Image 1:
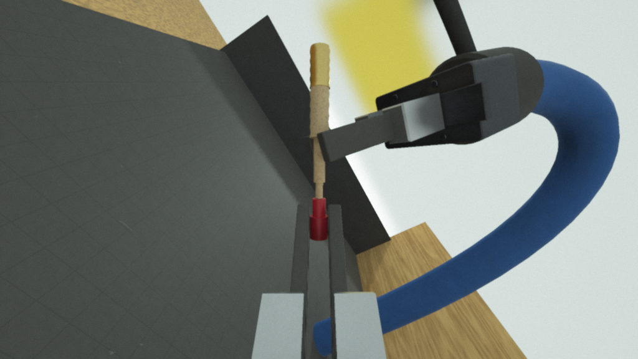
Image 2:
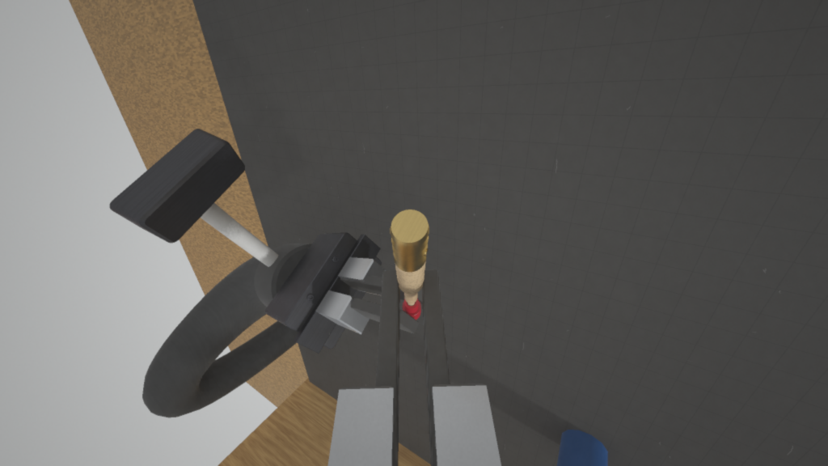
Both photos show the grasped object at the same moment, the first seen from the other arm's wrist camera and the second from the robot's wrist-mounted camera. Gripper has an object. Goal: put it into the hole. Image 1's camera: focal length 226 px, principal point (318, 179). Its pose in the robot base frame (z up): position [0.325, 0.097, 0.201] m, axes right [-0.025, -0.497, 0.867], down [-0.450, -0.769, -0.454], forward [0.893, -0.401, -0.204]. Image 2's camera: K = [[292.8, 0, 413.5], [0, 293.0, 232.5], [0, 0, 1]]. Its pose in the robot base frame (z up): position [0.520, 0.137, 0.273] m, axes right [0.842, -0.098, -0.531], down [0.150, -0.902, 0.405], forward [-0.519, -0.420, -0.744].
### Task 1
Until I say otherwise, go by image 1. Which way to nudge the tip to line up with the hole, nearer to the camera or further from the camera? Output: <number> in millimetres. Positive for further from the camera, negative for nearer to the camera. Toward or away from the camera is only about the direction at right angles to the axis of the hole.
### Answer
0

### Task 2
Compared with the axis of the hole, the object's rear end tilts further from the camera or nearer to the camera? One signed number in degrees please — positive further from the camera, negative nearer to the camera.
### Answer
1
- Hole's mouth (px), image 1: (318, 198)
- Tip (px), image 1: (319, 198)
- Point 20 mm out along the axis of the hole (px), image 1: (318, 164)
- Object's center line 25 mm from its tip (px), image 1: (319, 156)
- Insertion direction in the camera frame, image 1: [0.00, 1.00, 0.08]
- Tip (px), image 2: (411, 301)
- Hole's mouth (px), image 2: (411, 301)
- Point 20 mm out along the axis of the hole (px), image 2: (410, 290)
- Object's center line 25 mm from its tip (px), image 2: (410, 288)
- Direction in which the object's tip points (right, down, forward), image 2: [0.00, 0.46, 0.89]
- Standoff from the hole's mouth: 0 mm
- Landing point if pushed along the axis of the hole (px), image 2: (411, 301)
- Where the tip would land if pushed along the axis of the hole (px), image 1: (319, 198)
